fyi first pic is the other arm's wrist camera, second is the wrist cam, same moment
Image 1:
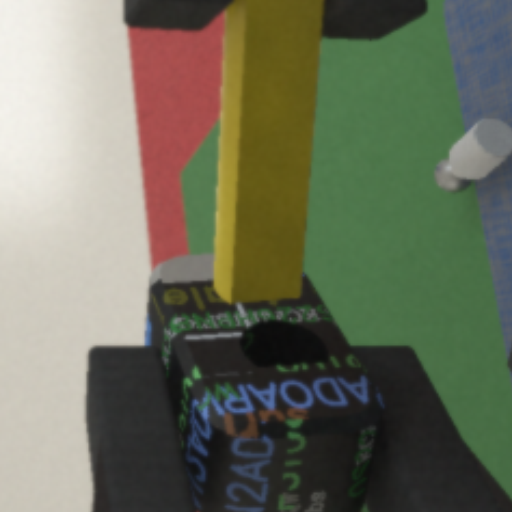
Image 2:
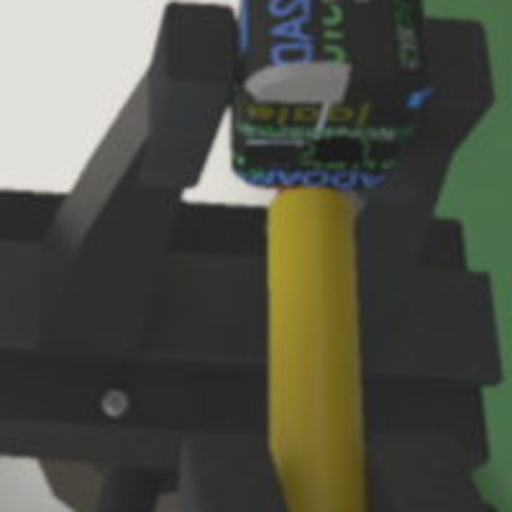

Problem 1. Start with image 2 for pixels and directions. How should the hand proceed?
Swing the held insert's back end 3° away from the camera, pivoting on its leading end. Shift the held insert 3.5 mm right and 2.2 mm away from the camera. Then push it straight in.
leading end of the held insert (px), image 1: (256, 288)
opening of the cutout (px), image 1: (283, 347)
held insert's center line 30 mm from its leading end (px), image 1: (270, 62)
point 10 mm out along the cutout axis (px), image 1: (293, 282)
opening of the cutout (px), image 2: (334, 153)
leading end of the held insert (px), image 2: (310, 204)
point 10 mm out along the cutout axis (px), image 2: (339, 223)
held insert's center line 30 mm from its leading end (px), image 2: (316, 434)
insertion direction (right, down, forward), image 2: [0.06, -0.88, 0.47]
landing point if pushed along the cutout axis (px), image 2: (306, 148)
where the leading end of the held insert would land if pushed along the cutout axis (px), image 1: (250, 341)

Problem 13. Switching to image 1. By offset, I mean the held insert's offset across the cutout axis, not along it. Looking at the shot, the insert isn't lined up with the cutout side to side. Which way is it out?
Left

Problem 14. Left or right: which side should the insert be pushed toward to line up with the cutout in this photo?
right
